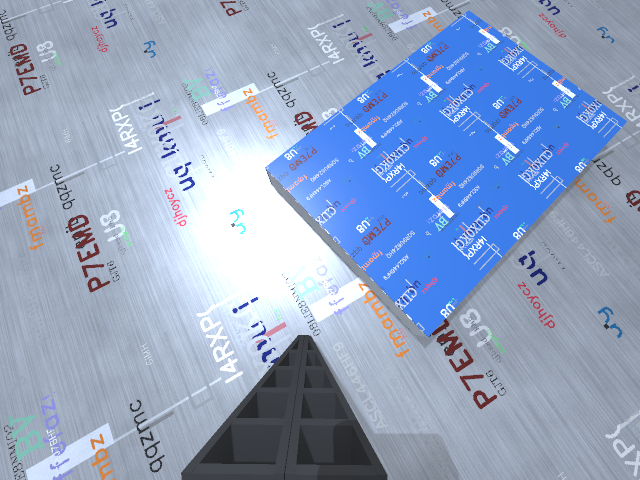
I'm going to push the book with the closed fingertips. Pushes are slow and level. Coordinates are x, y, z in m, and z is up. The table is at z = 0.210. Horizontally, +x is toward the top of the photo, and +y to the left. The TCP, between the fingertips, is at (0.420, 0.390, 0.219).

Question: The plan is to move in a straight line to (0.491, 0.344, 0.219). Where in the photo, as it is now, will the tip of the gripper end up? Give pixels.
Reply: (373, 235)

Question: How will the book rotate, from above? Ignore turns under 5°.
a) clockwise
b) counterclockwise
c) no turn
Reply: c
